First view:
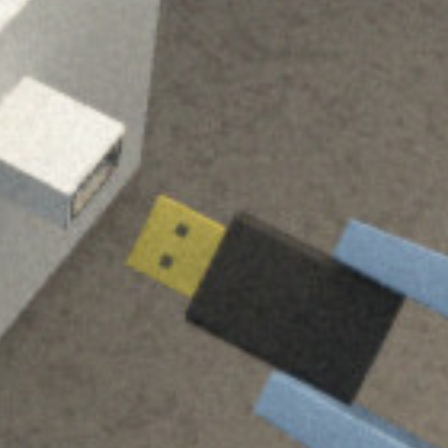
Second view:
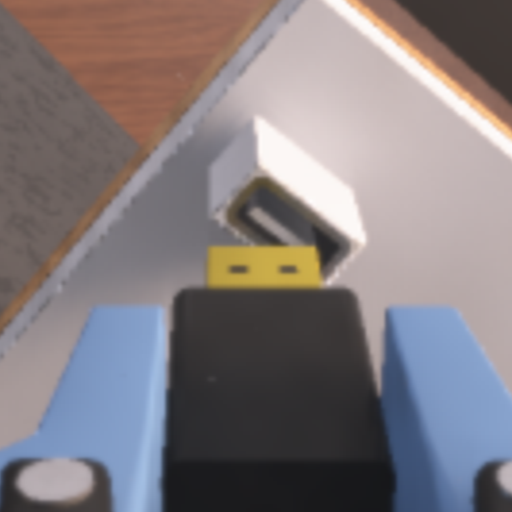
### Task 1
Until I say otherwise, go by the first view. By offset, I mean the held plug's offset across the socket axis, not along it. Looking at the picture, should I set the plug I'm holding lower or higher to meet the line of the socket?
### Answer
higher

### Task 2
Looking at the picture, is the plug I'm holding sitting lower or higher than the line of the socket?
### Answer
lower

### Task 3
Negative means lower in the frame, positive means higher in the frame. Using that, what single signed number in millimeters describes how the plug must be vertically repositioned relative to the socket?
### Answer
+3.5 mm

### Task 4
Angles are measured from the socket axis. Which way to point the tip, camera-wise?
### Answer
Away from the camera.
